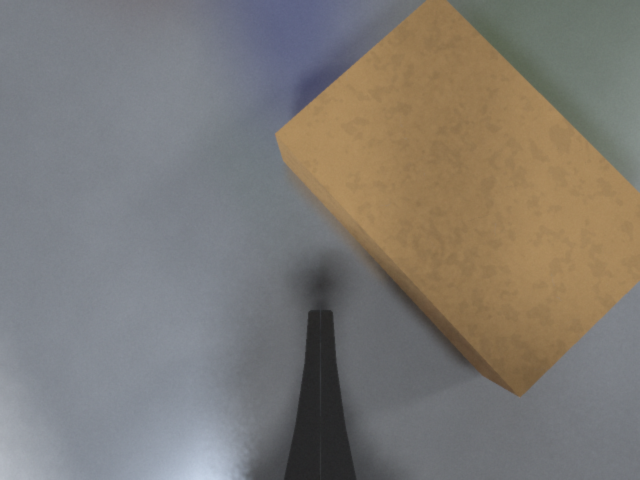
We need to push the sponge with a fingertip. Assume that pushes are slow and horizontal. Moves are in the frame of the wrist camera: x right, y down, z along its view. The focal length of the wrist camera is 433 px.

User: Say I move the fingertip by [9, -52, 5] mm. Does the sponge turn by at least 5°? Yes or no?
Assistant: Yes

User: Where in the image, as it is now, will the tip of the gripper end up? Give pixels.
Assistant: [348, 148]

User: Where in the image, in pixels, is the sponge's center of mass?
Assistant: [460, 194]

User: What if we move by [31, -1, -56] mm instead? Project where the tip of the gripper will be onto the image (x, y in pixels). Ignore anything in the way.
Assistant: [504, 375]
